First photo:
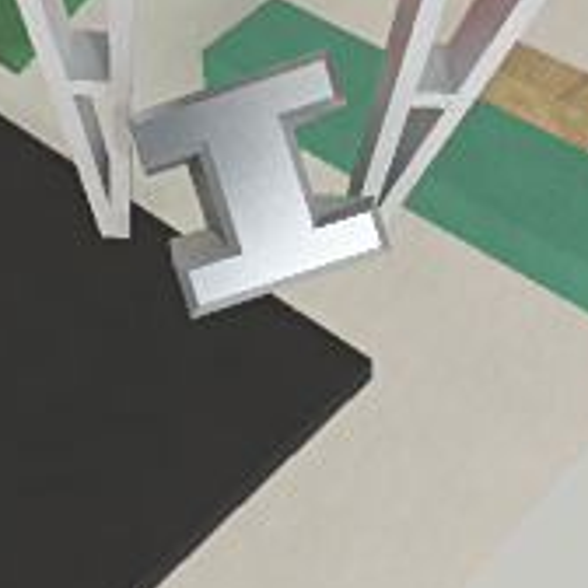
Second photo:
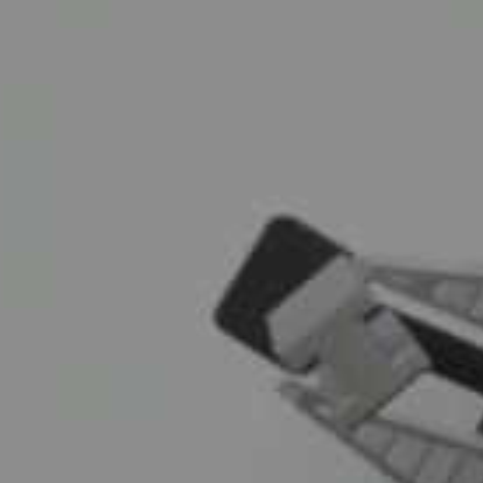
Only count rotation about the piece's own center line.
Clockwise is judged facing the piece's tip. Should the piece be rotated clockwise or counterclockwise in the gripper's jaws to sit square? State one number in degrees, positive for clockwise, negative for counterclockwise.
-20
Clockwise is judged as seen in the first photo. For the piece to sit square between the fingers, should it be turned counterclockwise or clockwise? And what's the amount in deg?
20° clockwise
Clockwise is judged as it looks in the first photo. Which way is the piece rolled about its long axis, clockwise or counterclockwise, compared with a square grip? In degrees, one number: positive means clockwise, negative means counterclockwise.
-20
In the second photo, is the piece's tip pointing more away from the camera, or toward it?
toward
